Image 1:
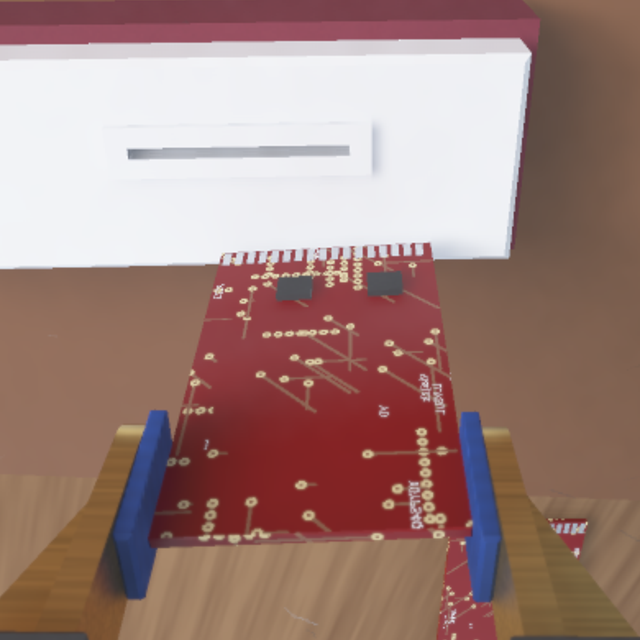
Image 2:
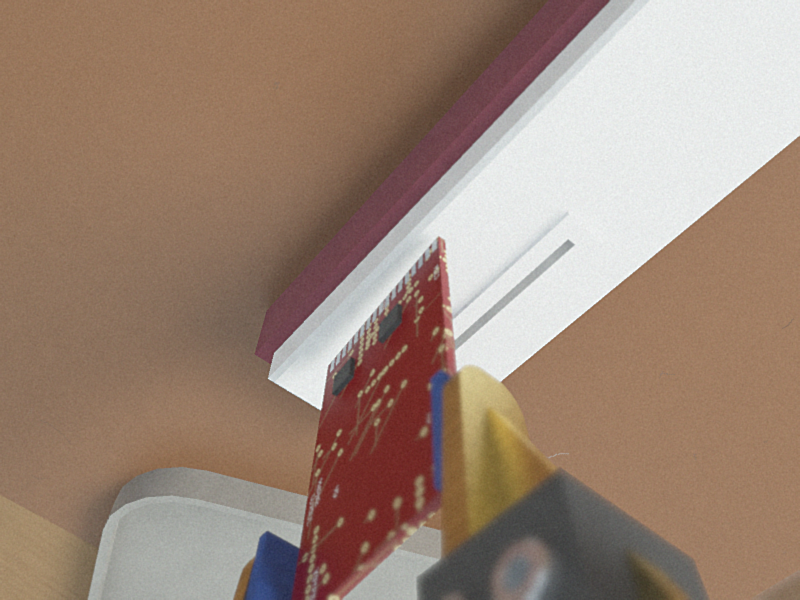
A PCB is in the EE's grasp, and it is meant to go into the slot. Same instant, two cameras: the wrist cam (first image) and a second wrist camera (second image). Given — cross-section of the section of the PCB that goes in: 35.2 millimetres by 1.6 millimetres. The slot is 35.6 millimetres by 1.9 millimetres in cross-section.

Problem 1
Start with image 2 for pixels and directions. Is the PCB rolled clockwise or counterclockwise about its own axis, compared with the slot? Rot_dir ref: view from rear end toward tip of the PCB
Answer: counterclockwise

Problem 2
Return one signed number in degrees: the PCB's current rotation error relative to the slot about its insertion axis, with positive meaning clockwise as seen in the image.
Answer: -4

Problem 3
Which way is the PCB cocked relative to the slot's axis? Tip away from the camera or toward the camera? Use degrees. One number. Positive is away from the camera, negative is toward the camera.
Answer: +3

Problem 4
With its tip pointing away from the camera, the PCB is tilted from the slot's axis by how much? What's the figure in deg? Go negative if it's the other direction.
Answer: +3

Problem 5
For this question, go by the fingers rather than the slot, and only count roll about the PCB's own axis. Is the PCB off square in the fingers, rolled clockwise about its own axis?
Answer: no

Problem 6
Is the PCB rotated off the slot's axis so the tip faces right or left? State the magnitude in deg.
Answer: left, 1°
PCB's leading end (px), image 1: [325, 251]
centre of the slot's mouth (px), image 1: [239, 152]
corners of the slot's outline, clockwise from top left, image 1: [126, 148], [350, 144], [350, 156], [128, 159]
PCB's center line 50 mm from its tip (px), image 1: [313, 475]
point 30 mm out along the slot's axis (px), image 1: [222, 244]
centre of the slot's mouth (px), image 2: [501, 304]
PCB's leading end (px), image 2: [383, 305]
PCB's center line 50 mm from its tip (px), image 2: [372, 509]
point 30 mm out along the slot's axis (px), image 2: [519, 414]
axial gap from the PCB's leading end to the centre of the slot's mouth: 1.9 mm
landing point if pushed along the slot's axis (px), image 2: [384, 299]
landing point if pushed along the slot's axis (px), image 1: [325, 245]
